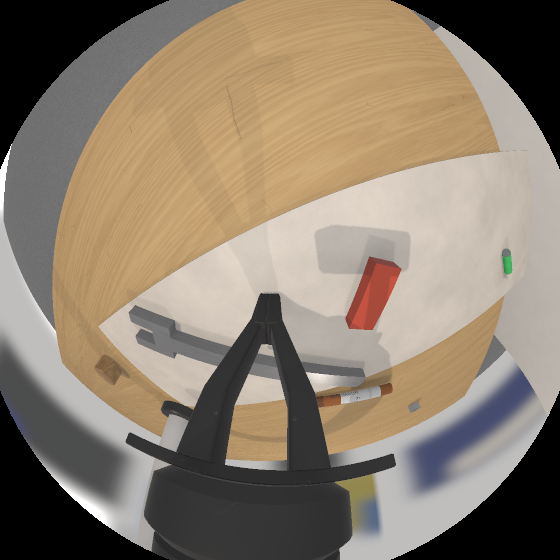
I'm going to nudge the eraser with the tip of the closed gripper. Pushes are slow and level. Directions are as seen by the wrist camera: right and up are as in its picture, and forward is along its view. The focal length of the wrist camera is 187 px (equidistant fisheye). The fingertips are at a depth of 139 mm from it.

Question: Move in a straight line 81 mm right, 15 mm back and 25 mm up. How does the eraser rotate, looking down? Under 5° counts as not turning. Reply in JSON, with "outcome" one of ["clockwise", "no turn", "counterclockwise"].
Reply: {"outcome": "clockwise"}
